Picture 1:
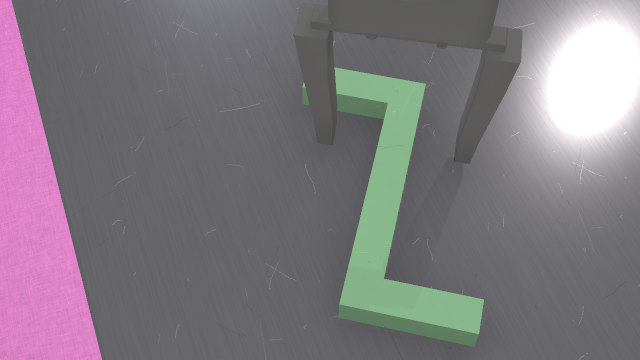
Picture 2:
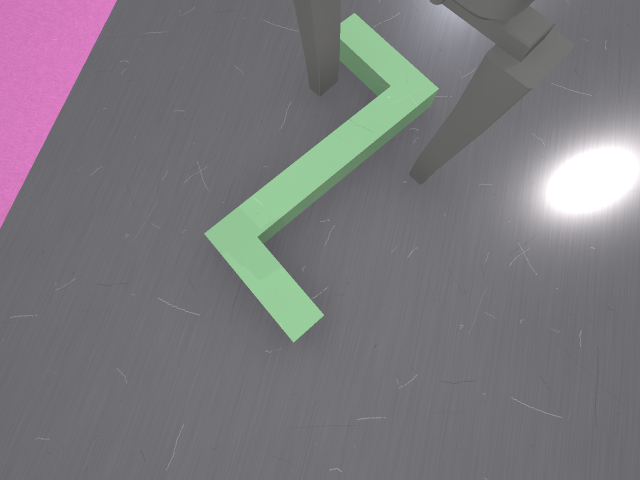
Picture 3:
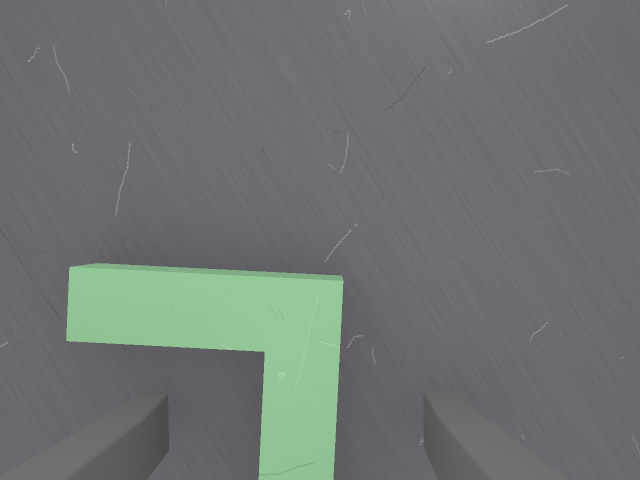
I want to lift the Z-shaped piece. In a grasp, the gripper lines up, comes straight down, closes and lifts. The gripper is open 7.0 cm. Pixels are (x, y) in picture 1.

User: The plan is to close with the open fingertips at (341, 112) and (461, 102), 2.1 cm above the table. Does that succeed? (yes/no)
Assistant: no
